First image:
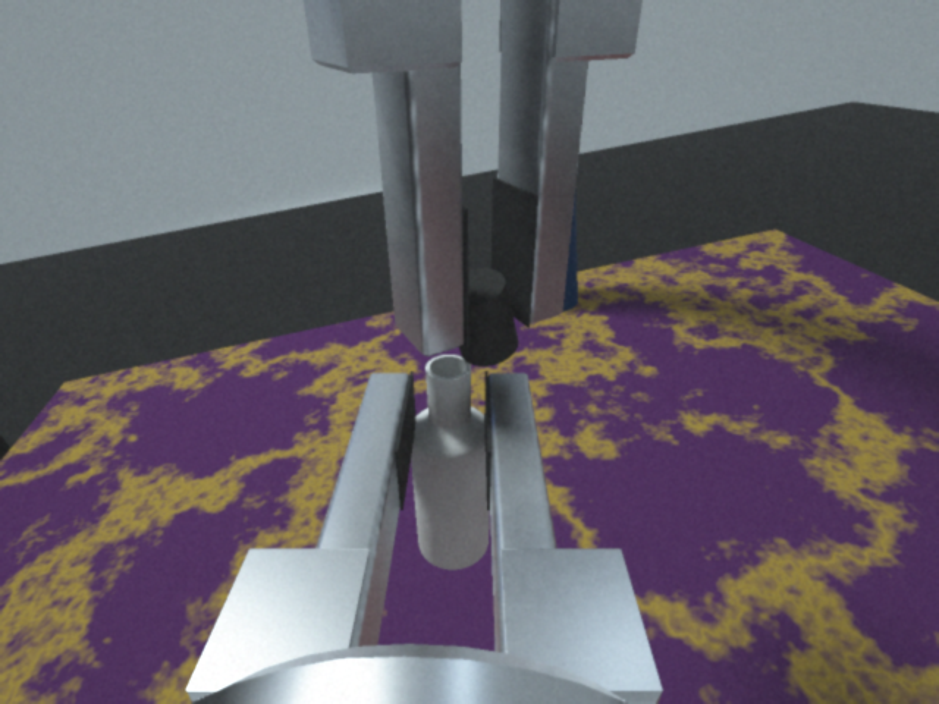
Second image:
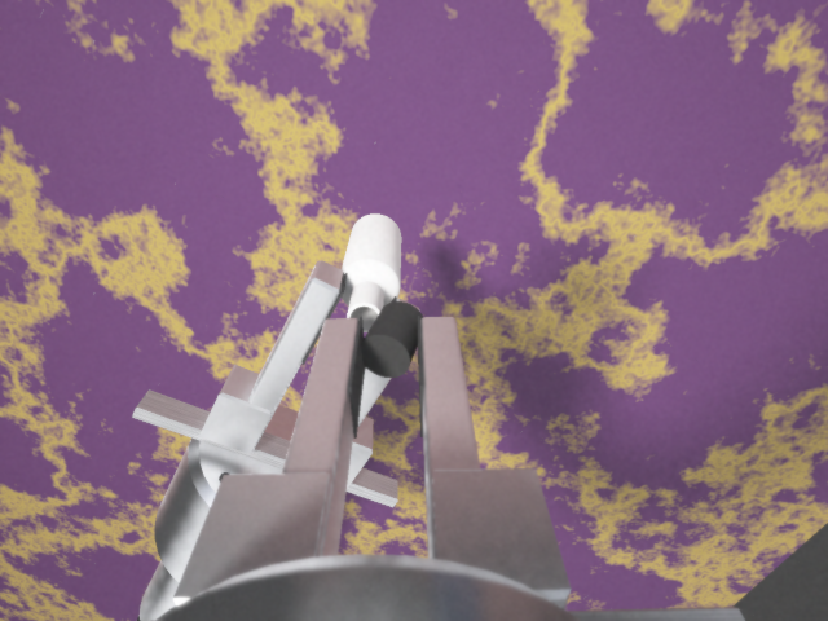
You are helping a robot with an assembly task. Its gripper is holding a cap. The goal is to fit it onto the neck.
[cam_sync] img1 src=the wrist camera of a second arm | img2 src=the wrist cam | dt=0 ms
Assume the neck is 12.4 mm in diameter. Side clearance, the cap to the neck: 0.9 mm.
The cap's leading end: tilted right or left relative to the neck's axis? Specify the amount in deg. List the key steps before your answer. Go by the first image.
Leading end at (489, 346)
20 mm back along its center line: (474, 289)
If it were straight, that would be at (490, 282)
The difference has a component of 17.0 px left
At about 3.84 px/mm, that's 17.0 / 3.84 = 4.4 mm
Its tail end leans asin(4.4 / 20) = 13° that way, so its leading end points right
So: 13 degrees right

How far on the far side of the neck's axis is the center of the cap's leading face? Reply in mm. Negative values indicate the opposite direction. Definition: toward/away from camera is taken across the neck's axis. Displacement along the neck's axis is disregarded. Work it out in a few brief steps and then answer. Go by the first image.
The first image: leading end at (489, 346), neck at (448, 366)
The second image: leading end at (402, 321), neck at (364, 318)
Let g be the gap along the axis, d the offset away from the first image's camera, and s the offset to the right in the first image
s ≈ 11.6 mm
In the first image it looks 5.2 mm out along the axis: 0.82 g + 0.57 d - 0.03 s = 5.2
In the second image it looks -0.7 mm out along the axis: 0.54 g - 0.79 d + 0.28 s = -0.7
Solving: g = 2.2 mm, d = 6.5 mm
So: 6.5

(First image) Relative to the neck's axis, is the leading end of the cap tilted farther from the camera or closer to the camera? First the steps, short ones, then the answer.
If it were straight, the cap would be seen about 57° from end-on
It's seen about 50° from end-on
Its tail end leans 57 - 50 = 7° closer to the camera, so its leading end points farther from the camera
So: farther
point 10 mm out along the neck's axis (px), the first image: (447, 335)
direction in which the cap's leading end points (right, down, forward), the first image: [0.22, 0.73, 0.64]
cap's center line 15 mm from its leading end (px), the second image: (389, 346)
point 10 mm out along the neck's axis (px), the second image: (362, 334)
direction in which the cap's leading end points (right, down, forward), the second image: [0.24, -0.51, 0.83]
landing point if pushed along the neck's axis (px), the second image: (402, 318)
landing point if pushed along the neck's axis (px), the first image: (489, 353)

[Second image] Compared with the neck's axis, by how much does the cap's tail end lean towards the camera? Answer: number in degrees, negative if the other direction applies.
-2
